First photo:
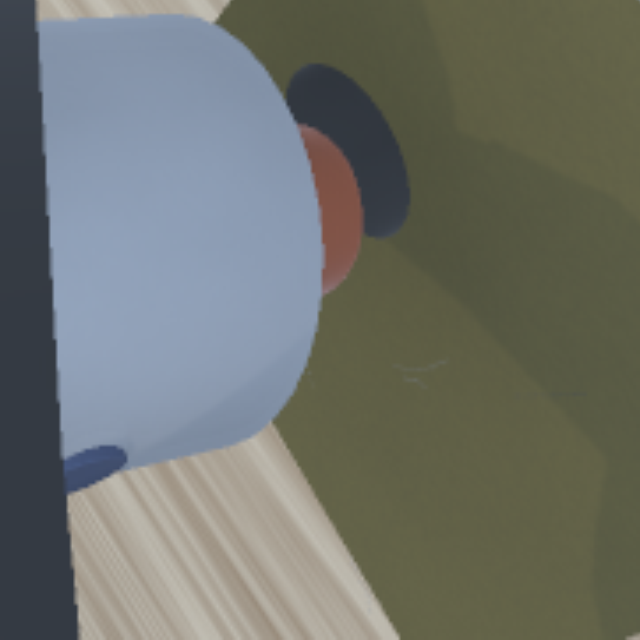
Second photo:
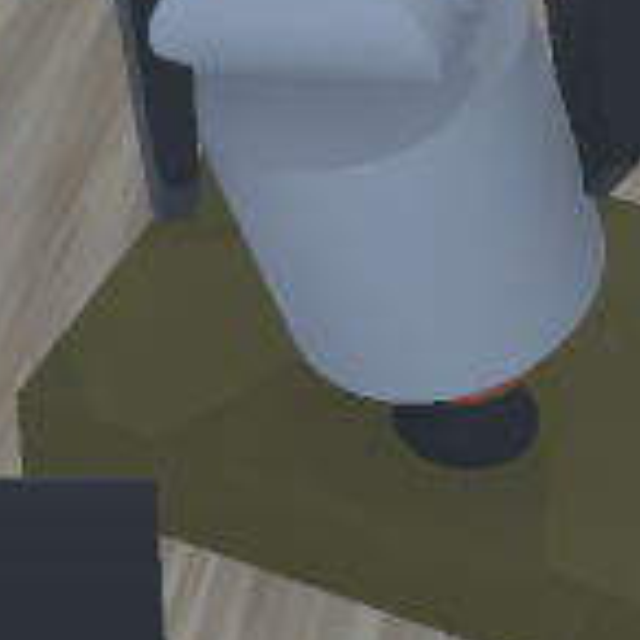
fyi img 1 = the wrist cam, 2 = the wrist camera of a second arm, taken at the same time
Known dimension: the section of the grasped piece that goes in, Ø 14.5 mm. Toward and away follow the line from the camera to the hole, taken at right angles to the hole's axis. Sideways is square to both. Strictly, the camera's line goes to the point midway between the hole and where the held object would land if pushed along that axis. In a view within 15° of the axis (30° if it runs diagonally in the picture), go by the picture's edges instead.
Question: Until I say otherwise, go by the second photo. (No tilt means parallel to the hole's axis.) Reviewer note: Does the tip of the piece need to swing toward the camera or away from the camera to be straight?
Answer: The tip needs to swing 9.4° toward the camera.
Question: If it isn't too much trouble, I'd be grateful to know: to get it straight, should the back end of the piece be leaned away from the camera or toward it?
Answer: Away
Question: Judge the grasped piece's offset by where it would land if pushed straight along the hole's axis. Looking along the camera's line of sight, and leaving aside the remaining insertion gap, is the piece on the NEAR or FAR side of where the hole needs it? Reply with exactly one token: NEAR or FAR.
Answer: FAR
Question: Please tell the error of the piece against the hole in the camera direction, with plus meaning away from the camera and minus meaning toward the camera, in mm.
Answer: +2.9 mm
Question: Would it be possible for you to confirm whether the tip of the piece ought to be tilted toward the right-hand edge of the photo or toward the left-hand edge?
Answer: It ought to be tilted toward the left-hand edge.
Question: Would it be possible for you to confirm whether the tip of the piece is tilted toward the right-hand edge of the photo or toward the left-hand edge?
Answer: It is tilted toward the right-hand edge.
